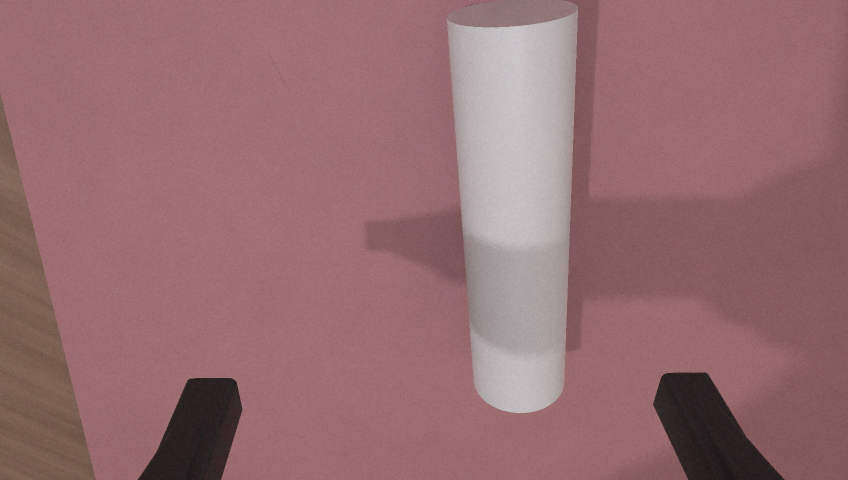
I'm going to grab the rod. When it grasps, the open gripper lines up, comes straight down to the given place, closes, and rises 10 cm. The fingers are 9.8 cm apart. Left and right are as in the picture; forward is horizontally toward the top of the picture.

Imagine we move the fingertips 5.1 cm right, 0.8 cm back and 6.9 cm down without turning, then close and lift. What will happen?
It's held firmly, and lifts cleanly.
